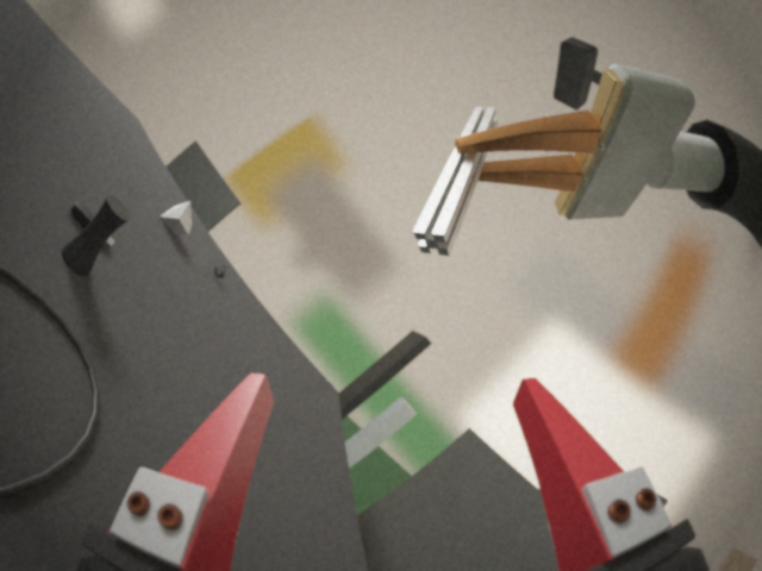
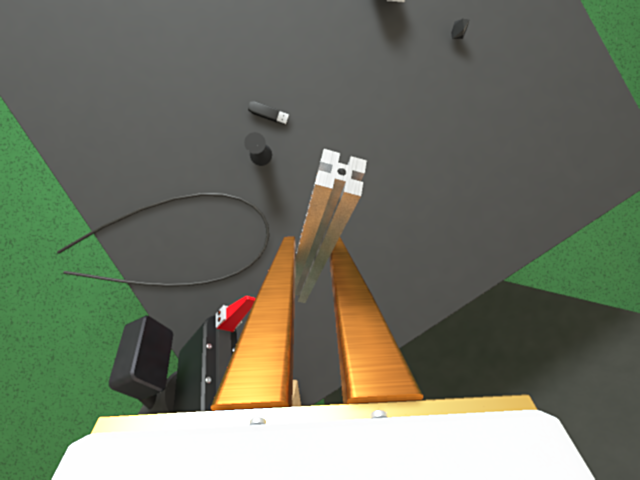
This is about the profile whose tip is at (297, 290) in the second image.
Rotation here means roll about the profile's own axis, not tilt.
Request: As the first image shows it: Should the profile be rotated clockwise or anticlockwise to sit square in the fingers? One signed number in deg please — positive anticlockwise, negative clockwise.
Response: -14
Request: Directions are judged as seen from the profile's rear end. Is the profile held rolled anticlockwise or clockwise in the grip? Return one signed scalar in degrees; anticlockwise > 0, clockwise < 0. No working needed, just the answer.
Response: -14
